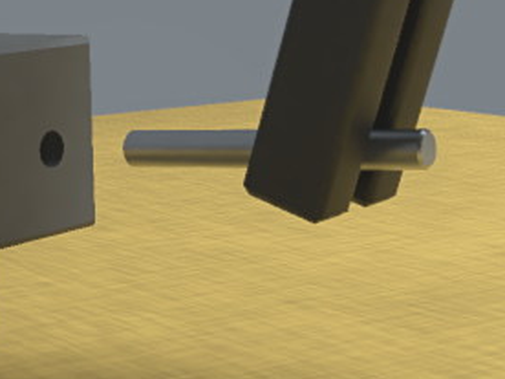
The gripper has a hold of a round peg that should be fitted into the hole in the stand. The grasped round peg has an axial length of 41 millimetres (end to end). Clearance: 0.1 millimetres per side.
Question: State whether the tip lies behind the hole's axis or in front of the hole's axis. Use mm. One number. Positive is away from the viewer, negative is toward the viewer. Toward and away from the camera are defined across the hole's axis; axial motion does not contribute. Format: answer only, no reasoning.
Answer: -0.1
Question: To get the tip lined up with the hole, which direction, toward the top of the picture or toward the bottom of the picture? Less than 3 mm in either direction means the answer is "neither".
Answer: neither
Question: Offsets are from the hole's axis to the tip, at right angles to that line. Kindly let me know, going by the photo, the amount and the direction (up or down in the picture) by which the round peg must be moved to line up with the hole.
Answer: Down, 0.9 mm
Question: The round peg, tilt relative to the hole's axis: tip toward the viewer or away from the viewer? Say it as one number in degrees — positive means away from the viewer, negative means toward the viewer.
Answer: -1.8
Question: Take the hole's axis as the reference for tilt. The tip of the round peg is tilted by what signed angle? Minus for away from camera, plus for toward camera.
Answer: +1.8°
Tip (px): [131, 148]
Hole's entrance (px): [51, 149]
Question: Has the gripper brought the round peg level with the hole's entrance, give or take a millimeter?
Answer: No
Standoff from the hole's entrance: 13.4 mm
